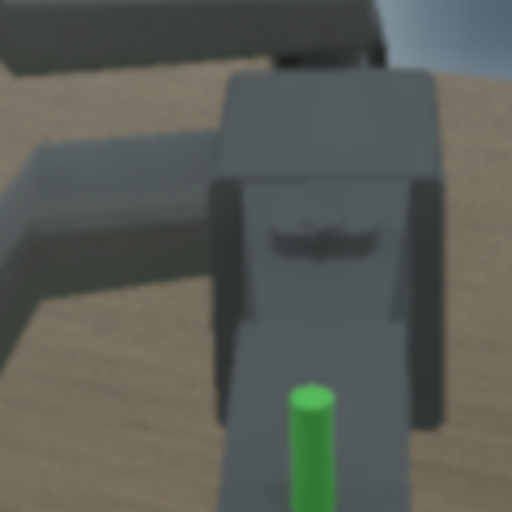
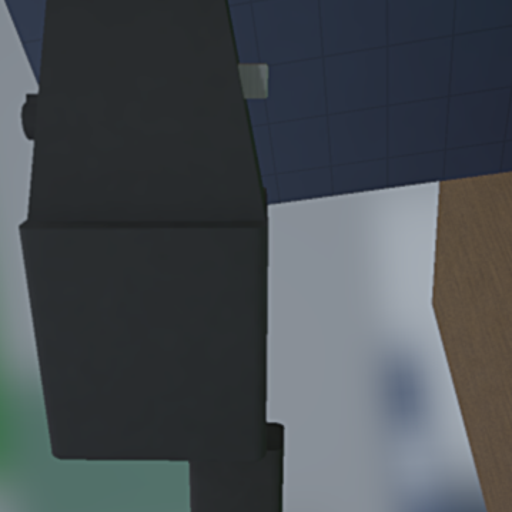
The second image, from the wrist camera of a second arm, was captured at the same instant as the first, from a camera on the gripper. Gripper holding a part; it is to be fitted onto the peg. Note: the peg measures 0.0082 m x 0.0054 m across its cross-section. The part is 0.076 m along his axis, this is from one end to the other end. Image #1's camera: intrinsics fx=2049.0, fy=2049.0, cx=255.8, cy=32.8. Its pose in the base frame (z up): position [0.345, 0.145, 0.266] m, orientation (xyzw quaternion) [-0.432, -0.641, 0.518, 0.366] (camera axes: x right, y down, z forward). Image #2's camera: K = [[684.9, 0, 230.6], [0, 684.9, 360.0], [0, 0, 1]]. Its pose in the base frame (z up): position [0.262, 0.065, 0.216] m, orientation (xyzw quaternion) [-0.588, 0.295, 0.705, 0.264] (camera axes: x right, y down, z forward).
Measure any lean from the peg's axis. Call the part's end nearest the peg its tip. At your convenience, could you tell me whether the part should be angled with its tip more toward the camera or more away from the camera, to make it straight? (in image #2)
Toward

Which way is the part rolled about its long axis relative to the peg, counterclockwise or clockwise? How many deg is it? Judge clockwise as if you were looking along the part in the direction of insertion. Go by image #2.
counterclockwise, 3.5°

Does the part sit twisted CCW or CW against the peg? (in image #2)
It sits twisted 3.5° CCW.

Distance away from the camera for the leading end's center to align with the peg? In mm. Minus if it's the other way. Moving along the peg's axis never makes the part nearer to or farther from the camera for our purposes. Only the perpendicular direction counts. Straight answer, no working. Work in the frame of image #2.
1.0

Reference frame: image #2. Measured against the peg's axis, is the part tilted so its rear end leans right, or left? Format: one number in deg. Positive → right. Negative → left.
-0.6
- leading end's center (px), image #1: (332, 184)
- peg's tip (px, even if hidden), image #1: (353, 248)
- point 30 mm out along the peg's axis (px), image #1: (388, 485)
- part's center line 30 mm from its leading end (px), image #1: (324, 412)
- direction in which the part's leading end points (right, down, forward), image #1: [0.05, -0.33, 0.94]
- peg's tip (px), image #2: (237, 434)
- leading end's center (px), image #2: (167, 417)
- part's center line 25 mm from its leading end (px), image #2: (148, 100)
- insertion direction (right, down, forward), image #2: [0.01, 0.93, 0.36]
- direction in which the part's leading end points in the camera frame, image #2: [0.01, 0.90, 0.43]
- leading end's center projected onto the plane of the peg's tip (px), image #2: (169, 441)
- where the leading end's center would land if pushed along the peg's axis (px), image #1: (330, 170)

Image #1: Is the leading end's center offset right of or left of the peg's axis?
left
